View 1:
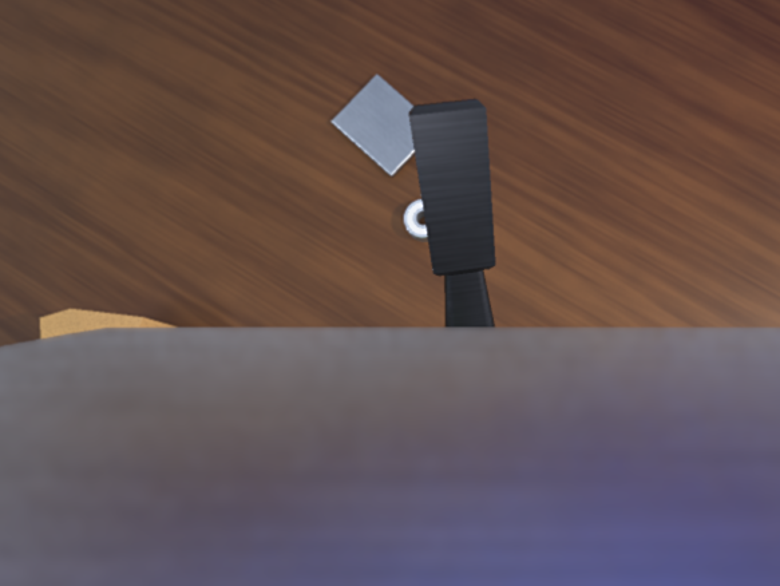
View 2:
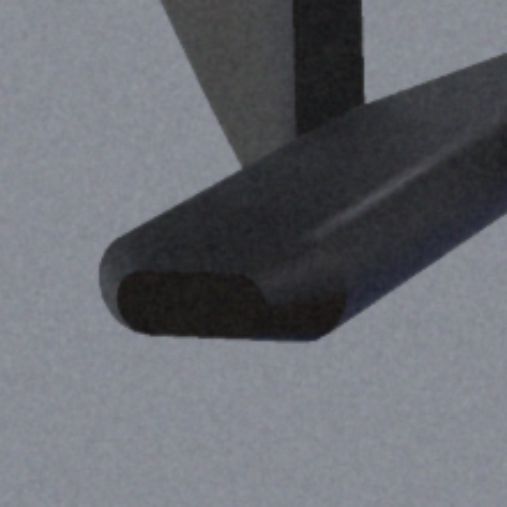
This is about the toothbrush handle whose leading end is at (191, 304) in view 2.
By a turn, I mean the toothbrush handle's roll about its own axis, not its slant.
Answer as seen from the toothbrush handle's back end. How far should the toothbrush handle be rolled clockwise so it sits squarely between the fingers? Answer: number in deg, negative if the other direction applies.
+9

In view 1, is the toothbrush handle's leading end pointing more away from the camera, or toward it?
away

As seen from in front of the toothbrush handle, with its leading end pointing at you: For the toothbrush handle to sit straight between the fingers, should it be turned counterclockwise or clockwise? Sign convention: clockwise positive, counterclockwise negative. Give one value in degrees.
-9
